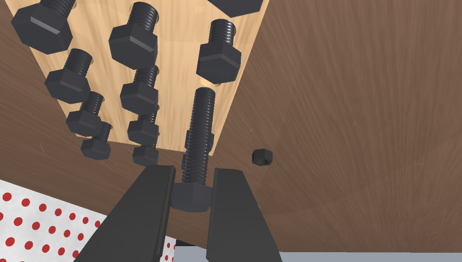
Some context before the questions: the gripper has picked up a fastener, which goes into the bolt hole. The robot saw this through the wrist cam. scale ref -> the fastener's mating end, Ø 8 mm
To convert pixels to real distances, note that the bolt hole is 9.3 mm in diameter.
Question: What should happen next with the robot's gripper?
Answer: Shift the fastener 1.4 mm right and 2.8 mm farther from the camera. Then guide it straight in.
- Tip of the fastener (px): (205, 92)
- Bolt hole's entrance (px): (210, 80)
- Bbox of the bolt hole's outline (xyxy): [199, 73, 222, 87]
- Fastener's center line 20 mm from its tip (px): (199, 139)
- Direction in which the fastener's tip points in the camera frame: [0.07, -0.87, 0.48]
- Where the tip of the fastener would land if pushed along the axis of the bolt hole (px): (207, 75)
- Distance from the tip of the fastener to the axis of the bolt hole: 3.1 mm
